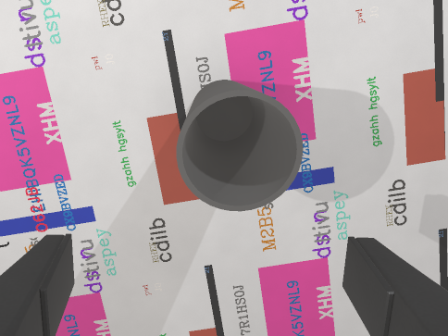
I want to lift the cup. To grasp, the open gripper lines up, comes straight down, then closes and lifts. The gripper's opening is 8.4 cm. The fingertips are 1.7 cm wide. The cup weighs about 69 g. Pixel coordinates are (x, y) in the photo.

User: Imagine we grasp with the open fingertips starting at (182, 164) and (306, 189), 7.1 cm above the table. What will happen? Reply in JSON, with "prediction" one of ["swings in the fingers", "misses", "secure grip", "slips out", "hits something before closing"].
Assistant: {"prediction": "hits something before closing"}
